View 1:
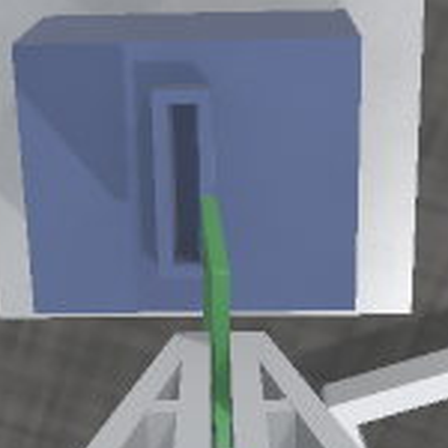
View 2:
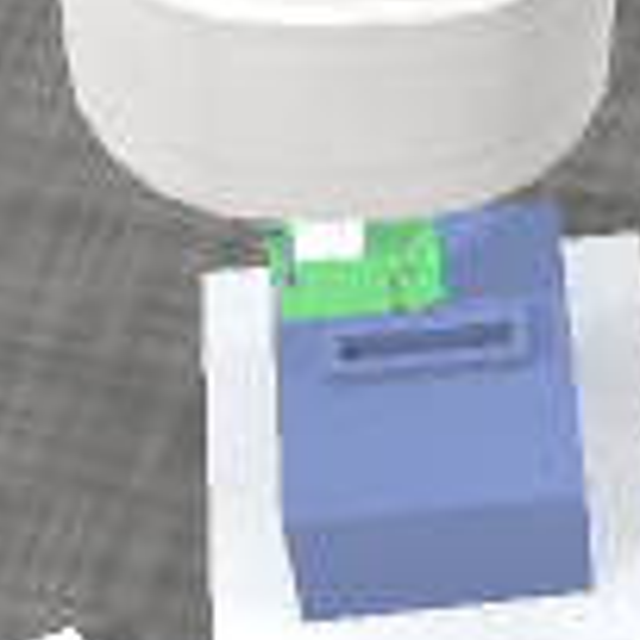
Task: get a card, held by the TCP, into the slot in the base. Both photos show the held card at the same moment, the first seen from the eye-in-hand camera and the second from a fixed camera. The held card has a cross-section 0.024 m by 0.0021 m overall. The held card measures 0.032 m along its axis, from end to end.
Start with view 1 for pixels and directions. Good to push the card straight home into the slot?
No. Swing the card's rear end 4.3 deg left, pivoting on its leading end. Shift the card 5.7 mm left and 7.6 mm closer to the camera. Then slide it straight in.
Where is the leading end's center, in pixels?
[209, 273]
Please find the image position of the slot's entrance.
[183, 186]
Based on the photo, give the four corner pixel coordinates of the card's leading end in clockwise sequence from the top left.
[201, 195], [215, 195], [217, 347], [204, 348]
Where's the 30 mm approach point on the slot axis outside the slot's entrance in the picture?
[172, 249]
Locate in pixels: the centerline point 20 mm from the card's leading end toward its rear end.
[216, 325]
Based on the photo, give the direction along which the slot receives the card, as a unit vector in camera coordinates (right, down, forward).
[0.04, -0.36, 0.93]
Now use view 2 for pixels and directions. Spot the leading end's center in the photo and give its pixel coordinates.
[362, 308]
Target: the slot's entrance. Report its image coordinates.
[425, 338]
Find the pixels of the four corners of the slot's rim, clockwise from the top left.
[339, 335], [510, 318], [512, 342], [340, 358]
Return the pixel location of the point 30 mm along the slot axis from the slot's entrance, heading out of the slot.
[410, 231]
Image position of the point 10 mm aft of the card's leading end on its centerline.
[357, 276]
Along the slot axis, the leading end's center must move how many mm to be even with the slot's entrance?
17.0 mm
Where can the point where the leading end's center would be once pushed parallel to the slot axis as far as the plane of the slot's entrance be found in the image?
[372, 368]
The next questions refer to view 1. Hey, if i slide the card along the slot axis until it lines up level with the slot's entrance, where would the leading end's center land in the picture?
[213, 236]
